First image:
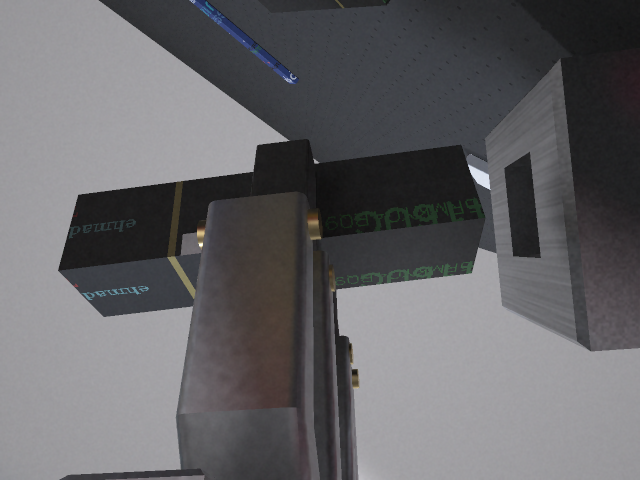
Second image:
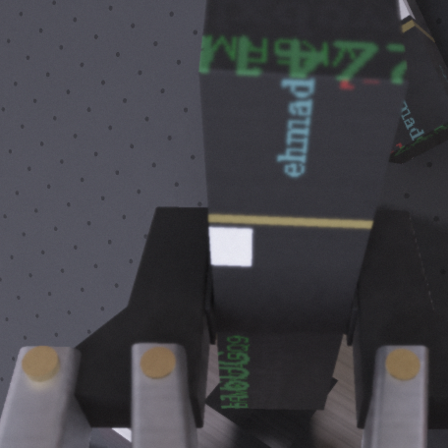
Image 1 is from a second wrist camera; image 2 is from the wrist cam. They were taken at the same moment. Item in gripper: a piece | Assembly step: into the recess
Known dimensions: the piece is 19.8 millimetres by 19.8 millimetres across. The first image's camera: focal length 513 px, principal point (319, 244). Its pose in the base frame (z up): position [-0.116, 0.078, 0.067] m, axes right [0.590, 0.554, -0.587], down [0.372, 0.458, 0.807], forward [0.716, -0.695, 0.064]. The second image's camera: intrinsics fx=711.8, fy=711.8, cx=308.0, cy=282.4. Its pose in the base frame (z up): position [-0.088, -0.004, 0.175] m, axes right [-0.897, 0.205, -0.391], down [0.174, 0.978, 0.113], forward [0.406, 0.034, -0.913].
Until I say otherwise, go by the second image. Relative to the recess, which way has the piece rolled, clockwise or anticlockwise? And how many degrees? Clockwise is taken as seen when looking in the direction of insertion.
Anticlockwise, 35°
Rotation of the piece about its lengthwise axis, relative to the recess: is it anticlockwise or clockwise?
Anticlockwise
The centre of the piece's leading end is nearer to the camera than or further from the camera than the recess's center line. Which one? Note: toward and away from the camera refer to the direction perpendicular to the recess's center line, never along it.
Further
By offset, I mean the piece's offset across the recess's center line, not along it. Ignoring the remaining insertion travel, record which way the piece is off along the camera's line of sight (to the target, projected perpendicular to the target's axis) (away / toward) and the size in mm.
Away, 0.7 mm
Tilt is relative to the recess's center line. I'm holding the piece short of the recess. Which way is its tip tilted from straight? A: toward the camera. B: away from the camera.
B
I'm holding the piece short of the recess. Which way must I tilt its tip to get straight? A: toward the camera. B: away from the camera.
A
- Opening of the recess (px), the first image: (520, 208)
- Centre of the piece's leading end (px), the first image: (466, 210)
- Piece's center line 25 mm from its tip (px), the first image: (351, 224)
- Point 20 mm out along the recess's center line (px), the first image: (425, 218)
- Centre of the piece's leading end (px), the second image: (273, 362)
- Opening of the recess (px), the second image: (271, 391)
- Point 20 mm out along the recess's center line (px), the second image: (270, 343)
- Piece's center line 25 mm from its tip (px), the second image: (279, 300)
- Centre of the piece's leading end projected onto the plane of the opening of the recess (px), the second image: (273, 388)
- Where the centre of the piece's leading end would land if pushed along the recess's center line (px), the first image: (520, 204)
